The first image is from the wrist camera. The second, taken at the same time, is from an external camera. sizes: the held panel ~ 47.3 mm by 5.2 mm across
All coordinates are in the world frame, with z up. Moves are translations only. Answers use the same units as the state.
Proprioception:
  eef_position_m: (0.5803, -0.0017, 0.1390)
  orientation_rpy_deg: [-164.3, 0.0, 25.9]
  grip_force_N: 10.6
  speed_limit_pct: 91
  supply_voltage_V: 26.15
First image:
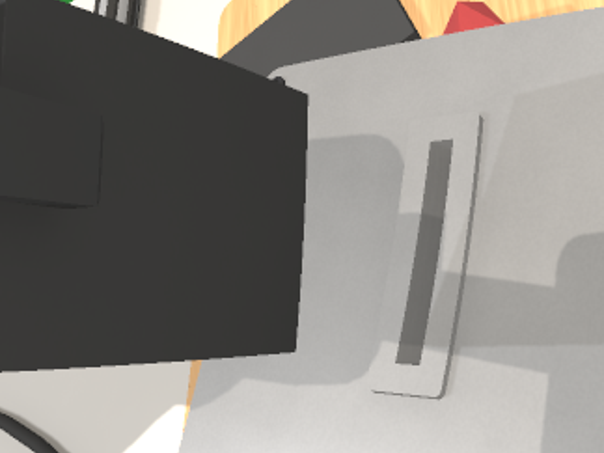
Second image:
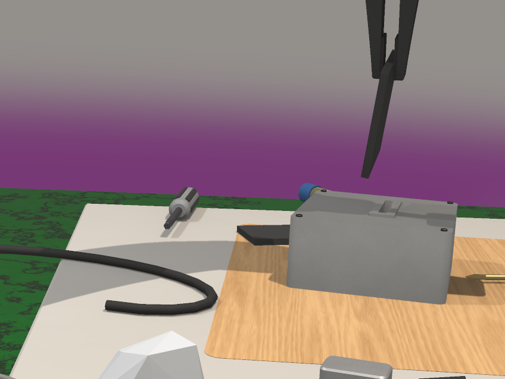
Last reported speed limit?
91%

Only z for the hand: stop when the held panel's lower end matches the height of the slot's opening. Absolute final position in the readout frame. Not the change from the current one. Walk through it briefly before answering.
Now at (0.5803, -0.0017, 0.1390)
Move by (0.0000, 0.0000, -0.0298)
x: 0.5803 + 0.0000 = 0.5803
y: -0.0017 + 0.0000 = -0.0017
z: 0.1390 - 0.0298 = 0.1092
So: (0.5803, -0.0017, 0.1092)

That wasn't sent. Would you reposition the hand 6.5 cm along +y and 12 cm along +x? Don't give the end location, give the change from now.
(0.1200, 0.0650, 0.0000)
